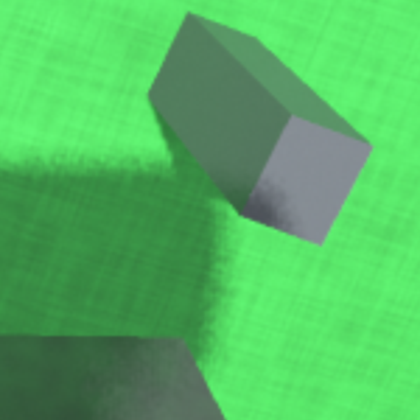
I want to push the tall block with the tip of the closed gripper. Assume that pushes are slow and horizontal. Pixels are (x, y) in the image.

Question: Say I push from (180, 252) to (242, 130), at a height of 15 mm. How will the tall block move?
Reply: It slides, and turns counterclockwise by about 25° (seen from above).
